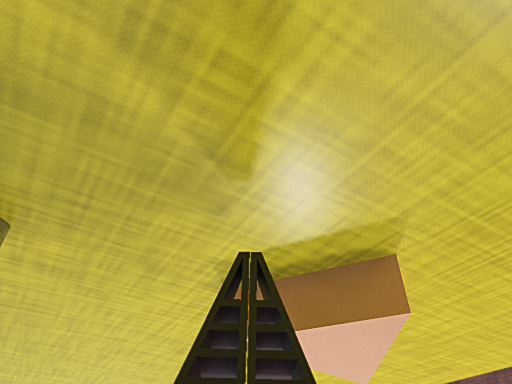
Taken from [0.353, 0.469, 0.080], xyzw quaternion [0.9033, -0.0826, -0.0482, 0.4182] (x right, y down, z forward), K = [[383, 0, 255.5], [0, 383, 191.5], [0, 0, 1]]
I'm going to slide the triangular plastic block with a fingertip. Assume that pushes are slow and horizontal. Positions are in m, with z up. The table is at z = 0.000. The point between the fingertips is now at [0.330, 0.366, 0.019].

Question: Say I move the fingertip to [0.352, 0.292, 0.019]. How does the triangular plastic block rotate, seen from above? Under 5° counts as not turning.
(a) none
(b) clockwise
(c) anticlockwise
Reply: a

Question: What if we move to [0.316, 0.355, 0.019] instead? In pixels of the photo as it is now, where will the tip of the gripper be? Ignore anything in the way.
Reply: [216, 281]

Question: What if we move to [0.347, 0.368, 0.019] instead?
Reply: [303, 252]

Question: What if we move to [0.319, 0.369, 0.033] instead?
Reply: [209, 299]
